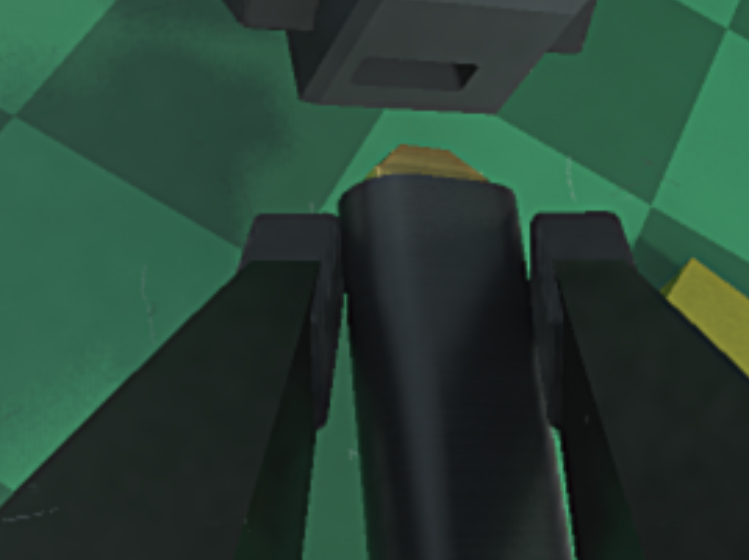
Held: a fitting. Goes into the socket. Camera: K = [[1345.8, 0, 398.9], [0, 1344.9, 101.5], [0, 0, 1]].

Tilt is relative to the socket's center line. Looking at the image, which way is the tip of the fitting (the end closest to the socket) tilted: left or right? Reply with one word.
right
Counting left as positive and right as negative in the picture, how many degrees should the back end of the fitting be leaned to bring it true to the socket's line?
-6.2°
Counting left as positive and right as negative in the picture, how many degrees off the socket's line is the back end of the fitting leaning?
6.2°
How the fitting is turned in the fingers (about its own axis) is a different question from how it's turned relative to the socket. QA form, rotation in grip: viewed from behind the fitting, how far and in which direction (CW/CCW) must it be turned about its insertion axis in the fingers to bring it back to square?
27.0° CCW
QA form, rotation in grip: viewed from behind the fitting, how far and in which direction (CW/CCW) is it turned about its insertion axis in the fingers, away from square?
27.0° CW
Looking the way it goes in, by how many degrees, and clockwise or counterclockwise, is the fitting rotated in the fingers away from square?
It's rotated 27.0° clockwise away from square.
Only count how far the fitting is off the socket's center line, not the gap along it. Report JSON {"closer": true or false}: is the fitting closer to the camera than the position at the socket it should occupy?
{"closer": true}
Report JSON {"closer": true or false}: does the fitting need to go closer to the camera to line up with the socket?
{"closer": false}
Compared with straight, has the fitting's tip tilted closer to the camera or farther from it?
Closer to the camera.
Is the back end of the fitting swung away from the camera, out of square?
Yes
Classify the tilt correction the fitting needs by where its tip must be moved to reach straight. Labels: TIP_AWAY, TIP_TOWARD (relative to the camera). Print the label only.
TIP_AWAY
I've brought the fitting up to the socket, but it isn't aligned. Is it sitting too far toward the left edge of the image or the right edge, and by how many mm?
The left edge, 1.4 mm
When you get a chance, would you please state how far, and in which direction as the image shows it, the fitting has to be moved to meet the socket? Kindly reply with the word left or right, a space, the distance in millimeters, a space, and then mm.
right 1.4 mm
